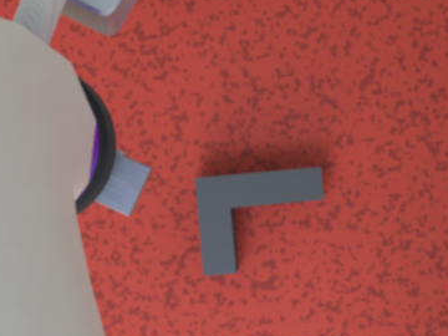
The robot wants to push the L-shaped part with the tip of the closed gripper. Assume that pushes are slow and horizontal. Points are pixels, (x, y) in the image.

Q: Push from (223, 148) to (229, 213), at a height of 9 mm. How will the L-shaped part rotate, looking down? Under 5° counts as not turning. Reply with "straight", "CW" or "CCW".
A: CCW
